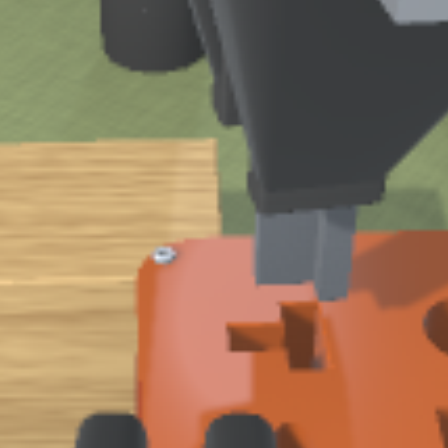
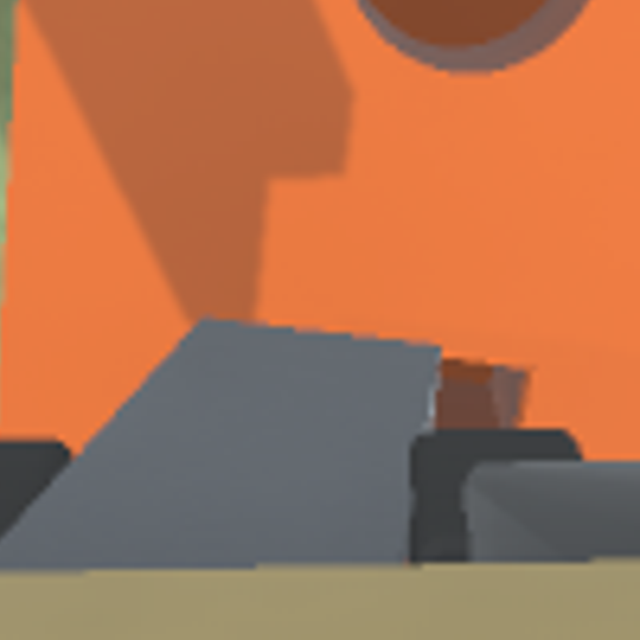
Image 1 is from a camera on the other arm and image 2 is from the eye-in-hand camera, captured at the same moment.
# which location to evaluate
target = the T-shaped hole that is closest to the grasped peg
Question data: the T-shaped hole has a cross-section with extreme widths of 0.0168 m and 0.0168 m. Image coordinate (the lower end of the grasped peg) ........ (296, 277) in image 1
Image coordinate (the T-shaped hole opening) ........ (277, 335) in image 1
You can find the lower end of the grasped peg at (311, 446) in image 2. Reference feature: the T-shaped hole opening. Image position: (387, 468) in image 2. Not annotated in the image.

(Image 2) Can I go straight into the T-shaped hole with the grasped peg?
No. Swing the grasped peg's rear end 5° right, pivoting on its leading end. Twist it 3° clockwise, as seen from its rear end. Move the grasped peg 5.2 mm right and 4.3 mm away from the camera. Then push it straight in.
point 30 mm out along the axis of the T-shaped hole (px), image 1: (284, 204)
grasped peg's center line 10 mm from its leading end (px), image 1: (300, 230)
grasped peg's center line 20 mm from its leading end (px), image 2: (268, 547)
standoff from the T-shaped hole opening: 8.8 mm
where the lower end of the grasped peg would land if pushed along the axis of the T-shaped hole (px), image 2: (316, 406)
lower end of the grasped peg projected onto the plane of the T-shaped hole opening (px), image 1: (294, 313)
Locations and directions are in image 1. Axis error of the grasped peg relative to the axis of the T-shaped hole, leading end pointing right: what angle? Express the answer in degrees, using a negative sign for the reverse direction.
-1
